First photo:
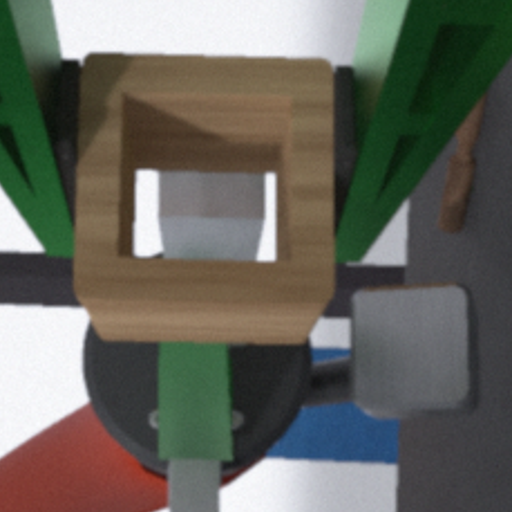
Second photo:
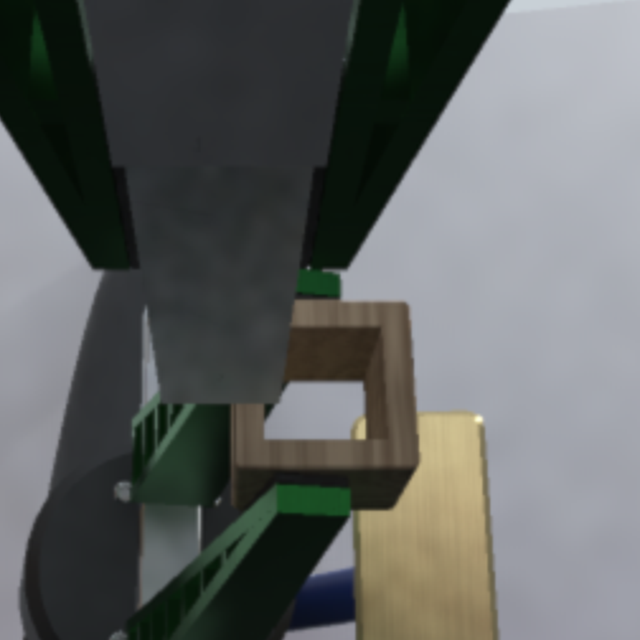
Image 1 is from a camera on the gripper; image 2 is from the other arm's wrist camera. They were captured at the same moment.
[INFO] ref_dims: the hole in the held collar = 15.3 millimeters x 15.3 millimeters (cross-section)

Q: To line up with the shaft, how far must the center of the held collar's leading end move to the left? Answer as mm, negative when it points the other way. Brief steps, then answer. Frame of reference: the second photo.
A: Leading end at (324, 381), shaft at (220, 349)
Gap along the axis ≈ 11.4 mm
Pushed straight on, it lands at (333, 344)
Its miss has a component of 111.3 px to the right
Scale that way ≈ 8.72 px/mm
Offset = 111.3 / 8.72 = 12.8 mm
Answer: 12.8

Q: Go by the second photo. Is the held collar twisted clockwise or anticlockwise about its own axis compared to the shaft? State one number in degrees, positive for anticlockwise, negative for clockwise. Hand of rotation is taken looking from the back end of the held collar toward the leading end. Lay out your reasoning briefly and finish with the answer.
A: Across its leading end, its midline runs from (233, 381) to (415, 381)
Matched to the shaft, that would run from (233, 381) to (415, 381)
So it's rolled about 0°
Answer: 0

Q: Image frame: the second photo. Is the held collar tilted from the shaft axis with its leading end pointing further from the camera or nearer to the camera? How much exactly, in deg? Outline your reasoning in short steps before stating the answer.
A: Leading end at (324, 381)
10 mm back along its center line: (317, 409)
If it were straight, that would be at (317, 409)
The difference has a component of 0.0 px further from the camera
At about 6.98 px/mm, that's 0.0 / 6.98 = 0.0 mm
Its back end leans asin(0.0 / 10) = 0° that way
Answer: 0 degrees

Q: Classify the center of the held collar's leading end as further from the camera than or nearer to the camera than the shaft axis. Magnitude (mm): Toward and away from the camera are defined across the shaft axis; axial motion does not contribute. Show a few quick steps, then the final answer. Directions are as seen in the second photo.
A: The second photo: leading end at (324, 381), shaft at (220, 349)
The first photo: leading end at (205, 239), shaft at (212, 165)
Let g be the gap along the axis, d the offset away from the second photo's camera, and s the offset to the right in the second photo
s ≈ 12.8 mm
In the second photo it looks 4.0 mm out along the axis: 0.4 g - 0.91 d + 0.12 s = 4.0
In the first photo it looks -0.5 mm across the axis (right is positive): -0.99 d + 0.14 s = -0.5
Solving: g = 11.4 mm, d = 2.3 mm
Answer: 2.3 mm further
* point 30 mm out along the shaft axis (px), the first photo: (215, 41)
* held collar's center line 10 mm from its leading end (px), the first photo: (205, 209)
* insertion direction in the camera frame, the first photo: [-0.03, 0.14, 0.99]
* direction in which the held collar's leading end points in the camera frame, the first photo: [-0.03, 0.14, 0.99]
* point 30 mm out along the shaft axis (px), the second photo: (220, 435)
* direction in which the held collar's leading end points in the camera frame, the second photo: [0.00, -0.34, -0.94]
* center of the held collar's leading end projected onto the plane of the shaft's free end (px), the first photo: (205, 267)

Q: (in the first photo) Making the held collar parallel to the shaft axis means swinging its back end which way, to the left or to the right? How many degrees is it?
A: 0 degrees
